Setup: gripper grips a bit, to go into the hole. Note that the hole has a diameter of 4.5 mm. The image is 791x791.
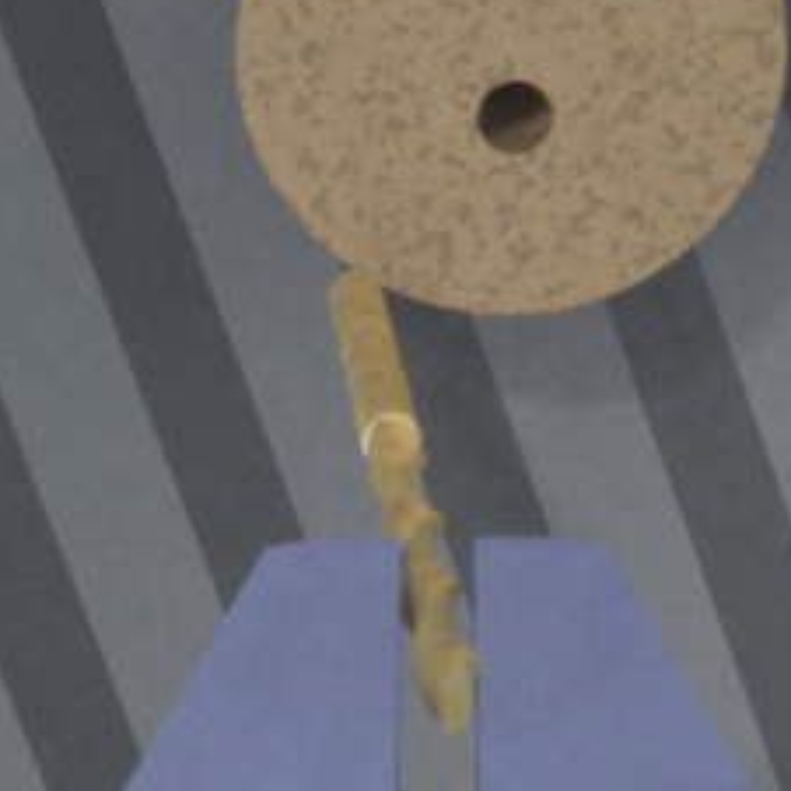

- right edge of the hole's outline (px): (553, 112)

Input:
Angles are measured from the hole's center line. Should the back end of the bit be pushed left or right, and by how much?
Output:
Left, 3.9°

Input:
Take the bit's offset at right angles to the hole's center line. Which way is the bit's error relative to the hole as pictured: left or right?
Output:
Left

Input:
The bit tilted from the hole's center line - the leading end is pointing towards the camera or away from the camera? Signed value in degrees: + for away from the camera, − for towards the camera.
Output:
1.3
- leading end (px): (354, 293)
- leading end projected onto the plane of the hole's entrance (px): (354, 283)
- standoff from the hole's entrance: 1.6 mm
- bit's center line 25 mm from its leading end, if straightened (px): (363, 470)

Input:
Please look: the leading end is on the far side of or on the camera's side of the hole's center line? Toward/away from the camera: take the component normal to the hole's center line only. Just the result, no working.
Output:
far side

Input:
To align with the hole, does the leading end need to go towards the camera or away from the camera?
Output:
towards
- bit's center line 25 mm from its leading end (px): (395, 455)
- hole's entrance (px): (515, 117)
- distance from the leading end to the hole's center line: 13.6 mm
